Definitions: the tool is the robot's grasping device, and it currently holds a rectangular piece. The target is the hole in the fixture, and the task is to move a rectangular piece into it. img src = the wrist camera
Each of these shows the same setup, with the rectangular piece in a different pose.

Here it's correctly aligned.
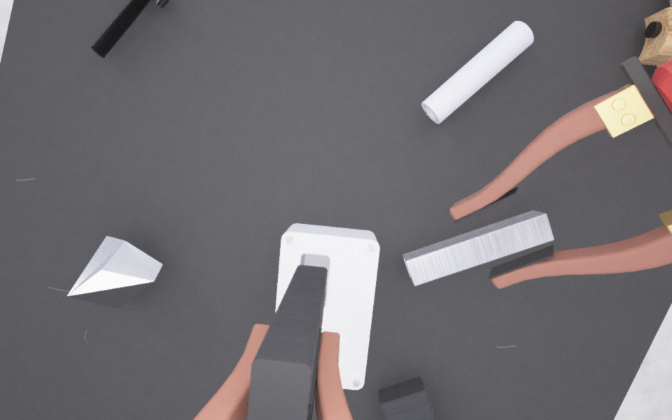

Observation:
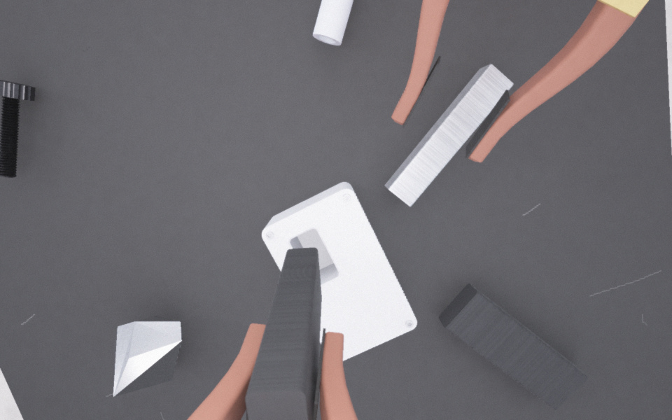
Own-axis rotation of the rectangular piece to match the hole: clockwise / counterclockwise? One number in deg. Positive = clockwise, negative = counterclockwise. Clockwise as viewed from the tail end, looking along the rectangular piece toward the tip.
-23
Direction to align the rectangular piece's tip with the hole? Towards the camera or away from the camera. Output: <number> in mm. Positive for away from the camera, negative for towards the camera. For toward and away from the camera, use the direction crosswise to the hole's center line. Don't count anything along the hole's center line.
-4.7
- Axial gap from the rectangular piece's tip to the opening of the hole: 20.2 mm

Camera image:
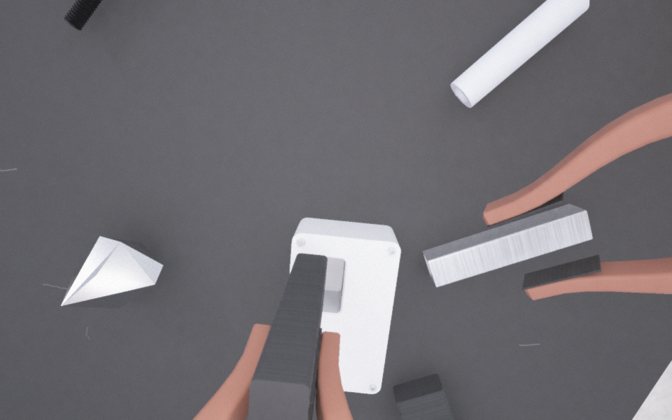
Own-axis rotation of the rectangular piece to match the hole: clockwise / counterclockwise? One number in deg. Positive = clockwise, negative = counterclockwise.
0
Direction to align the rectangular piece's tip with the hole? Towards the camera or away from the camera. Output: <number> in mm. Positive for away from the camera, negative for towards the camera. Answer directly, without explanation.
+3.3
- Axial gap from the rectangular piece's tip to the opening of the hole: 5.3 mm

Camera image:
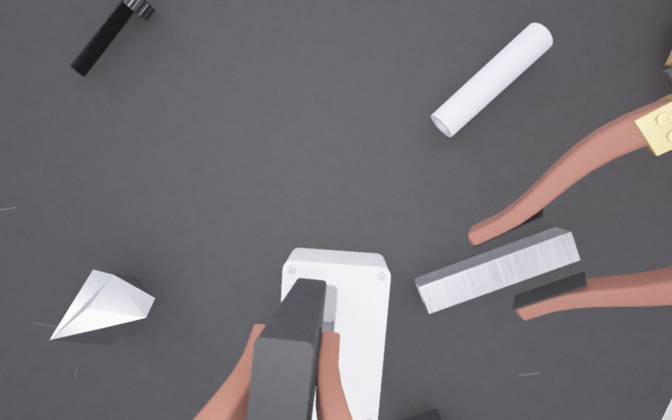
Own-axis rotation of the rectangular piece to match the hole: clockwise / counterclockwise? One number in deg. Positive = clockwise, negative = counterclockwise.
-2
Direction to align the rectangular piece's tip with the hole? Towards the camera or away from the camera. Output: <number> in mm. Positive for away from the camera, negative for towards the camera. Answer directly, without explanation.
+3.6
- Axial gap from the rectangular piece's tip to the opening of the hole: 3.2 mm

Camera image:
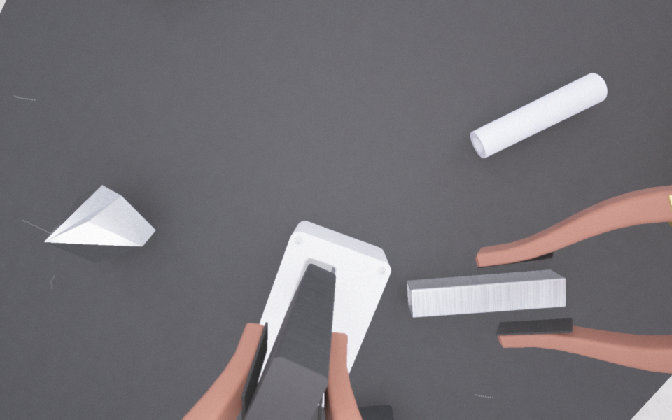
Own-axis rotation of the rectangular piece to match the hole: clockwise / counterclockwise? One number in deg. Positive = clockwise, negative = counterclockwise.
-4
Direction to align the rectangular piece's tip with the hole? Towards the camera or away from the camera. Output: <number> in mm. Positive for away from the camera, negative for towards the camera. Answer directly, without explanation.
-0.2
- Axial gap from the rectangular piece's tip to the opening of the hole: 8.3 mm

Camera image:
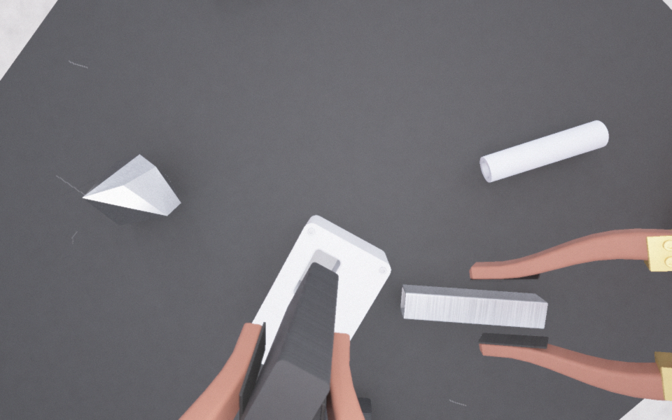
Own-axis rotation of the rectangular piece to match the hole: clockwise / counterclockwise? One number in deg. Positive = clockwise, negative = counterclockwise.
0
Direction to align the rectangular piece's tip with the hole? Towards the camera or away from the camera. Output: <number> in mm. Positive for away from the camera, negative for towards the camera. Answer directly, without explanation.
0.0
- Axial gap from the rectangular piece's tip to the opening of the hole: 29.0 mm

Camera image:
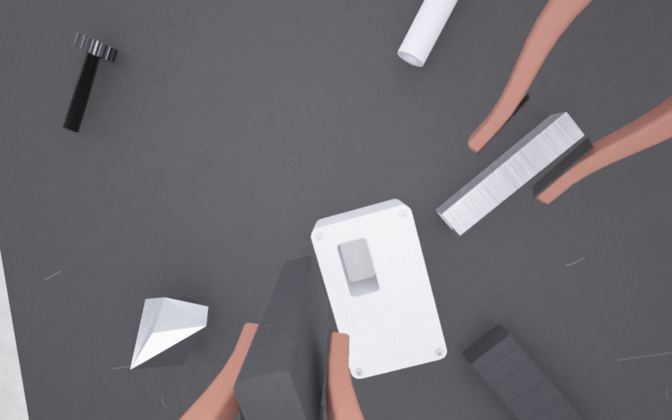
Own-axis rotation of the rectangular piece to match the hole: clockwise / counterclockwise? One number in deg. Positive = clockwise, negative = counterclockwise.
+1
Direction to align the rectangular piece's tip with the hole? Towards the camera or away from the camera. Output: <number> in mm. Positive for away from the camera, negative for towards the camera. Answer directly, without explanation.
-8.6
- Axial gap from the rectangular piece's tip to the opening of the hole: 17.3 mm

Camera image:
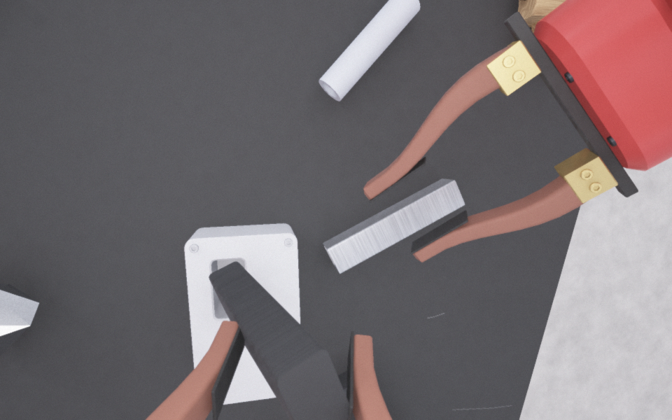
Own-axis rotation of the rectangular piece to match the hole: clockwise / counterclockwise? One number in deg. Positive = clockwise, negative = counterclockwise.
+20
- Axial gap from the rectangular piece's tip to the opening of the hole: 7.0 mm
